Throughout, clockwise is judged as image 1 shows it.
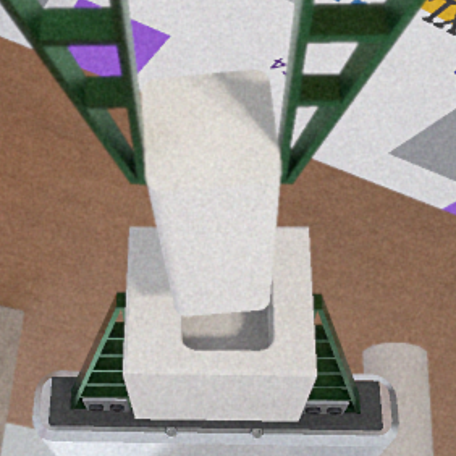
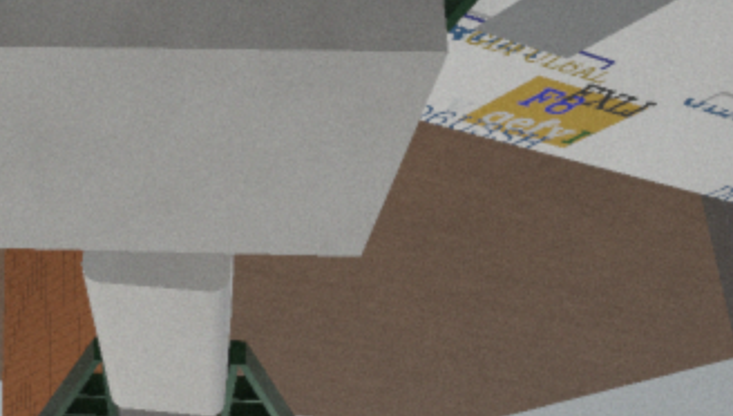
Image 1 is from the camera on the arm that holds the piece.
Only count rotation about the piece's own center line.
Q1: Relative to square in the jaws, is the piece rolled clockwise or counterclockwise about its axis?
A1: Counterclockwise

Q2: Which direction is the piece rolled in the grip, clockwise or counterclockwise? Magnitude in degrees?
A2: Counterclockwise, 5°

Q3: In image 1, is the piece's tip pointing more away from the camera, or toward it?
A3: Away

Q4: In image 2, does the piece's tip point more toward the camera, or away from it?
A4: Toward
